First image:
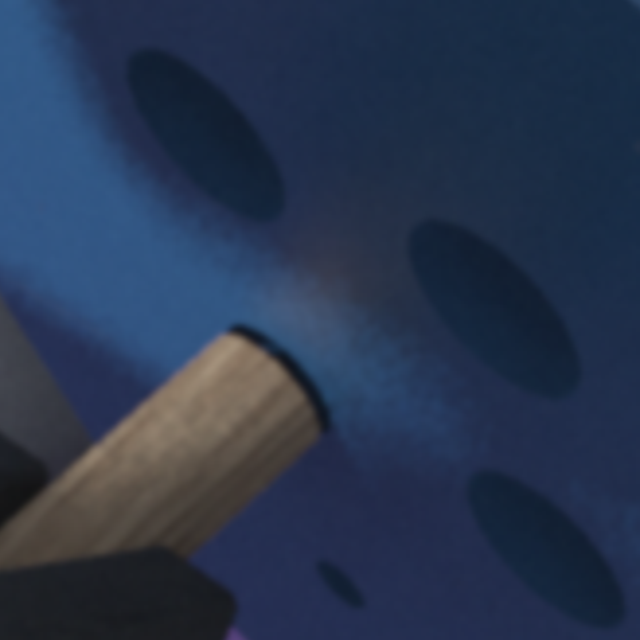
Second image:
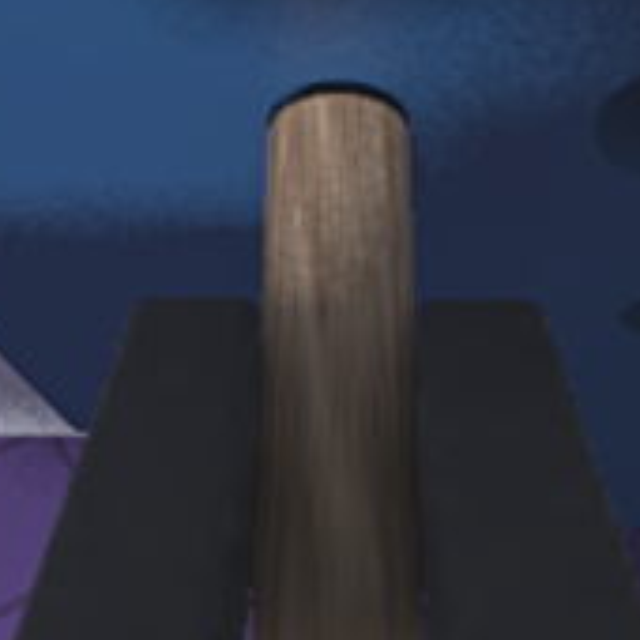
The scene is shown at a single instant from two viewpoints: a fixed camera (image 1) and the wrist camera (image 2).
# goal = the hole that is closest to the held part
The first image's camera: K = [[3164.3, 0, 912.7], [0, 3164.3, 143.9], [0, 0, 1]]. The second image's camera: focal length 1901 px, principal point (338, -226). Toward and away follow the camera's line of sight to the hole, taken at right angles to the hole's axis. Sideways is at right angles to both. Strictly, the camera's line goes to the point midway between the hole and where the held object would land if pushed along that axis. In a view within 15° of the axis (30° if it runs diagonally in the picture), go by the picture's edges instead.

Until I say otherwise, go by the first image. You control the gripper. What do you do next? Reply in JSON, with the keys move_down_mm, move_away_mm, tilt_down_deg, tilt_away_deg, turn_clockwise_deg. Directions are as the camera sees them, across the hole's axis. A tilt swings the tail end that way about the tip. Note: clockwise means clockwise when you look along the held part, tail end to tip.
{"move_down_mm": 0.0, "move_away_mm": 0.0, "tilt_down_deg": 0, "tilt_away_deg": 0, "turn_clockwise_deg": 0}
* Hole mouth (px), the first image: (278, 379)
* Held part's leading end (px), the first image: (267, 390)
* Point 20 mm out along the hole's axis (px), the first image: (112, 529)
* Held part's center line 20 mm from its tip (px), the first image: (100, 541)
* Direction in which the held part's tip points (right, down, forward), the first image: [0.60, -0.60, 0.52]
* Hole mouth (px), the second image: (338, 124)
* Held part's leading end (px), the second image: (338, 137)
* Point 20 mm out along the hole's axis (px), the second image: (337, 323)
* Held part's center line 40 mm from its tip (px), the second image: (336, 585)
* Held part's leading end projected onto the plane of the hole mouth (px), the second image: (338, 124)
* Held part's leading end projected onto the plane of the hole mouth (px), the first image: (279, 379)
